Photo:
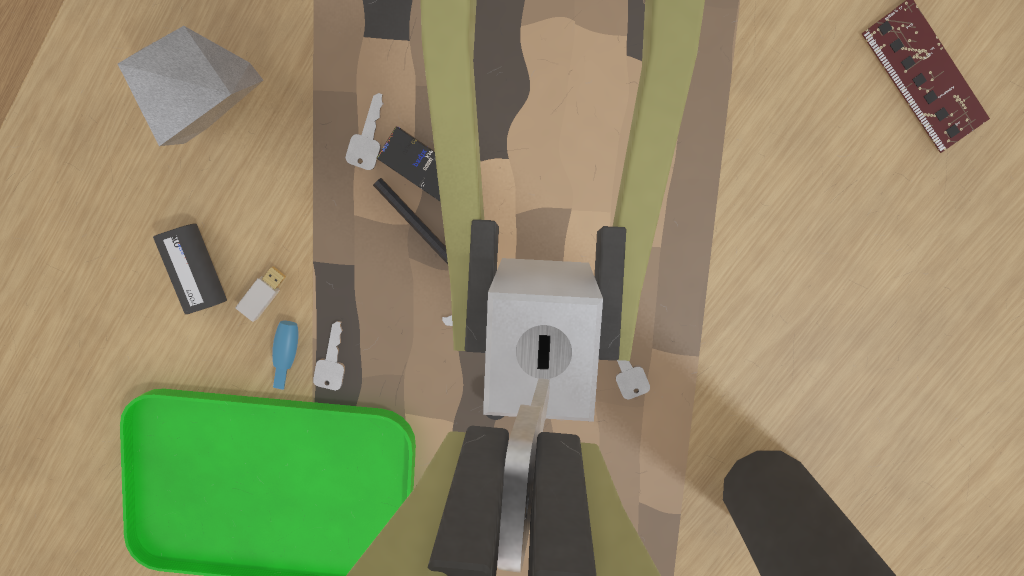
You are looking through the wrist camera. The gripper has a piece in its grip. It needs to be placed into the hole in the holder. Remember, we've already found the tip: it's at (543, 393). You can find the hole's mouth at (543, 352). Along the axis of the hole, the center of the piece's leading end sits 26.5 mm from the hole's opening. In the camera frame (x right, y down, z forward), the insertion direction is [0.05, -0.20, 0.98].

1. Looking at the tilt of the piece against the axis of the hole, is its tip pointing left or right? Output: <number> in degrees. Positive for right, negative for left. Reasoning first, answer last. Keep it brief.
Tip at (543, 393)
50 mm back along its center line: (515, 507)
If it were straight, that would be at (542, 510)
The difference has a component of 27.7 px left
At about 6.63 px/mm, that's 27.7 / 6.63 = 4.2 mm
Its back end leans asin(4.2 / 50) = 5° that way, so its tip points right
So: 5

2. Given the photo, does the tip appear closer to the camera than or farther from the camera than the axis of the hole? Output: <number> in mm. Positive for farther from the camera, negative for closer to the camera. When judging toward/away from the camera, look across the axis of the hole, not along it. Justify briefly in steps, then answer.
Tip at (543, 393), hole at (543, 352)
Gap along the axis ≈ 26.5 mm
Pushed straight in, it lands at (544, 357)
Its miss has a component of 5.2 px farther from the camera
Scale that way ≈ 3.65 px/mm
Offset = 5.2 / 3.65 = 1.4 mm
So: 1.4
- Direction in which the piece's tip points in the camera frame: [0.13, -0.19, 0.97]
